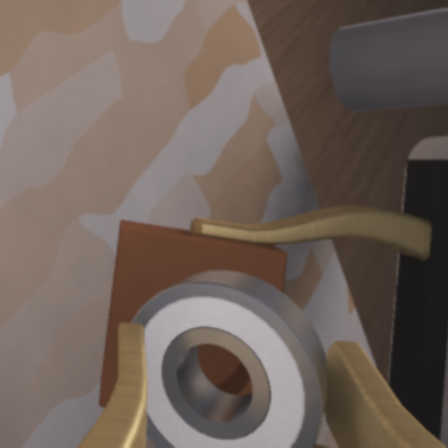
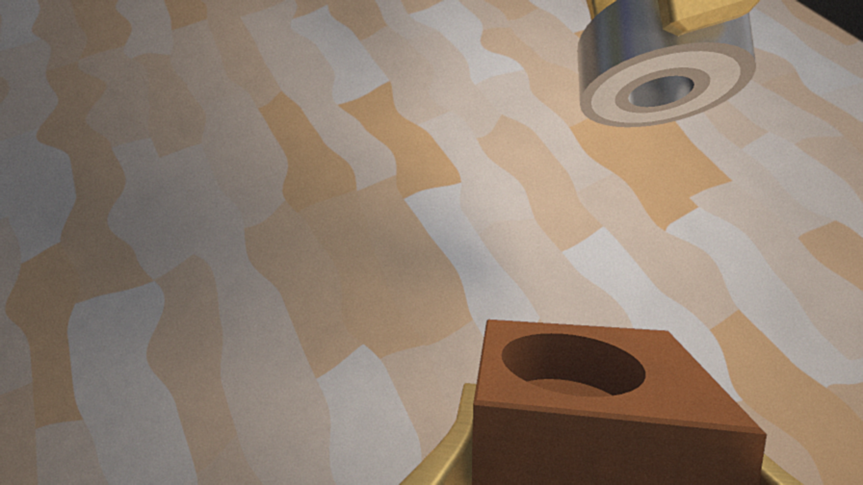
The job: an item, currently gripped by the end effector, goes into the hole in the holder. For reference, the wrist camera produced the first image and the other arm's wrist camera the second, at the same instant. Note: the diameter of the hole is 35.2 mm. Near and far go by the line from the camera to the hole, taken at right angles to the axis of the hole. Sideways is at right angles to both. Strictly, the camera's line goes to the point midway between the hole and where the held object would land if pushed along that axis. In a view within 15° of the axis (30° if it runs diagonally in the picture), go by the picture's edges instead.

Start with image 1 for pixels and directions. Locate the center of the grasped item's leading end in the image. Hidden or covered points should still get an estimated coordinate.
[231, 359]

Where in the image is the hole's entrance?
[194, 348]

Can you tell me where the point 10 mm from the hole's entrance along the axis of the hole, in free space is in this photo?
[199, 358]

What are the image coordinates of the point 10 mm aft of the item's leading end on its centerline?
[219, 374]

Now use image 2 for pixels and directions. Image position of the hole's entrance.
[570, 360]

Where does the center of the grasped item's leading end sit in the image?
[660, 92]

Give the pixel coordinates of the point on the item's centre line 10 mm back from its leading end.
[656, 53]

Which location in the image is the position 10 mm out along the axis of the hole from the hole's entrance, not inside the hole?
[572, 323]

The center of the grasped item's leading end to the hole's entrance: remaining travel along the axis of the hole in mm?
66.1 mm

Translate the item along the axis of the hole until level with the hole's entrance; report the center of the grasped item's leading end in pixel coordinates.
[635, 360]

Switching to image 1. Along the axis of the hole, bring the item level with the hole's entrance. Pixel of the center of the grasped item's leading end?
[191, 291]

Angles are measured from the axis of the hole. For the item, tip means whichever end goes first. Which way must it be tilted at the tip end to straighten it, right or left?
left

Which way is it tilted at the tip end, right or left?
right

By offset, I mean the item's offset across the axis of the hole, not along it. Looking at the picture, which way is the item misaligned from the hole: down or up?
Up

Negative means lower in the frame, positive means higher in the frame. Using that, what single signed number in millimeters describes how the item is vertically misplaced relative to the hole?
+16.9 mm

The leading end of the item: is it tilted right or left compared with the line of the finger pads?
right

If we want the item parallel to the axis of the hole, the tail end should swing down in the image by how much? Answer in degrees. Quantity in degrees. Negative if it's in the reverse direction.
0.5

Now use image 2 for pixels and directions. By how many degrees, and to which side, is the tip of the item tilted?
7.1° to the right

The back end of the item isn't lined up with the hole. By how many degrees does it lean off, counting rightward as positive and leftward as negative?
-7.1°

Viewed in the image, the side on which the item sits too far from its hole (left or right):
Right

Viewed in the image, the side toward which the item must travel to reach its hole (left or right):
Left
